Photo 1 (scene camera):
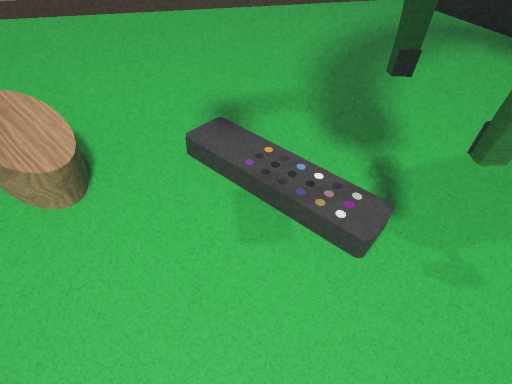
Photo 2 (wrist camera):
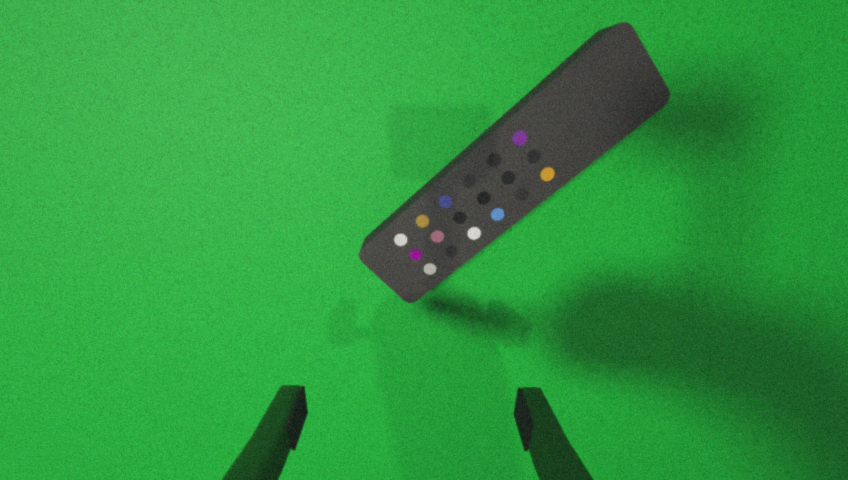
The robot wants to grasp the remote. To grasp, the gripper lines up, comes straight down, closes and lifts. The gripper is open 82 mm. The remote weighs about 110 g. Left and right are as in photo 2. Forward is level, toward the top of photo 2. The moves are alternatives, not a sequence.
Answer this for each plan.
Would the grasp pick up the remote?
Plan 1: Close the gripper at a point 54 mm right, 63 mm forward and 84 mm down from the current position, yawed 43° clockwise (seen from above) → Yes.
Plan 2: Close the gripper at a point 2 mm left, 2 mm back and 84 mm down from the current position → No.
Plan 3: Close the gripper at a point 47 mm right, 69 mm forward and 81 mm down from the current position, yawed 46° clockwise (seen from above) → Yes.
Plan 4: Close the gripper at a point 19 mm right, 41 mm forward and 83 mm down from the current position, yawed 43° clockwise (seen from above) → Yes.
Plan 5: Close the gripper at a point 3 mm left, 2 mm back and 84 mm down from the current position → No.
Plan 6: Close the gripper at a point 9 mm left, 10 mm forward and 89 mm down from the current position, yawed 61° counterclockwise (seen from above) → No.
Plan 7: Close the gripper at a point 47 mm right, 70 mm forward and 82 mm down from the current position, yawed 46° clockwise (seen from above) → Yes.
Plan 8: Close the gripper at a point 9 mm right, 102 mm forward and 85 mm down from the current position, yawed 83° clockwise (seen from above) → No.
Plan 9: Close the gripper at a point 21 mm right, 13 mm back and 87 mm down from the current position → No.
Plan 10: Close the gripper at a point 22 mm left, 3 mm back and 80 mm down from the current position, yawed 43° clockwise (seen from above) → No.
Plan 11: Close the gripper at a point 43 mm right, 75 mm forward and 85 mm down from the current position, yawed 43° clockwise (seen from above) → Yes.
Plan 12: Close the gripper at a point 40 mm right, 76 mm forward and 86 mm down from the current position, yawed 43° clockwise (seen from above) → Yes.
